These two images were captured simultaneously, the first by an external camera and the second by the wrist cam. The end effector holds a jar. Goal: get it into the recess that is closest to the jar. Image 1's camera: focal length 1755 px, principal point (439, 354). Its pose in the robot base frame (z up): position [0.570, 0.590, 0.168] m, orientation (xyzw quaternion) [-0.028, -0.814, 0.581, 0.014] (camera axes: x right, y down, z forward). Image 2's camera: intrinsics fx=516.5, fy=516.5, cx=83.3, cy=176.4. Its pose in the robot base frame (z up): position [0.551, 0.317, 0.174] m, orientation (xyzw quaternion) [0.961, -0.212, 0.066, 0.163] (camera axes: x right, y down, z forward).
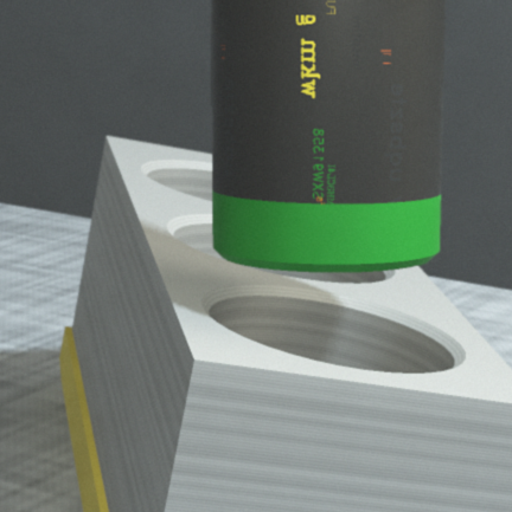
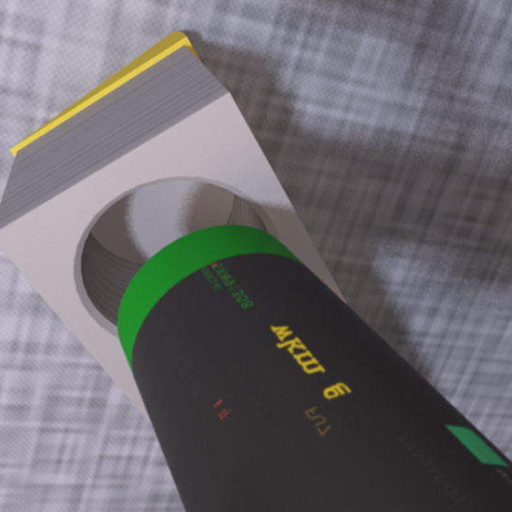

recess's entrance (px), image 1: (334, 326)
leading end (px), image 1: (326, 256)
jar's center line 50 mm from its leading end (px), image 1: (329, 15)
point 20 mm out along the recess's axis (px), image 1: (354, 236)
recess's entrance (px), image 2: (176, 270)
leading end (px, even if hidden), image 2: (206, 303)
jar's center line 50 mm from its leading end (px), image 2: (333, 493)
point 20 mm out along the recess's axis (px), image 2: (190, 318)
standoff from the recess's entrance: 14.1 mm
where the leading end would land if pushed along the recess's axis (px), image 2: (195, 271)
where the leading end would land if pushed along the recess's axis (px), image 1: (312, 319)
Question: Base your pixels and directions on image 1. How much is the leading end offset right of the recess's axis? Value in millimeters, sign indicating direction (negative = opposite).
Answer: -4.8
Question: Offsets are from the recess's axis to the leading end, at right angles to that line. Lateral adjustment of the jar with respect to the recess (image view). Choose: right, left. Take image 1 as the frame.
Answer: Right
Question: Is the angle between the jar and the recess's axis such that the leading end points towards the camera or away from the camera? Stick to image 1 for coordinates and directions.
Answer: towards
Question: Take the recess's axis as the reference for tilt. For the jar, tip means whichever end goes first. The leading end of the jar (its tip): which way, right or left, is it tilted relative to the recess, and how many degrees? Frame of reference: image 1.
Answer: Right, 11°
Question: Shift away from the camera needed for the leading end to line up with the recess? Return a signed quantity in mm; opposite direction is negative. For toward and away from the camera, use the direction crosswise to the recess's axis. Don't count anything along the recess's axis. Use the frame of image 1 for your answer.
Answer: -1.9
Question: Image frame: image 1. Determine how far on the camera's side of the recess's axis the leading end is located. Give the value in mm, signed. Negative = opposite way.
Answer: -1.9
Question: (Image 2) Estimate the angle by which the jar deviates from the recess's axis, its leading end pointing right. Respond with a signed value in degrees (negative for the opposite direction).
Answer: -11
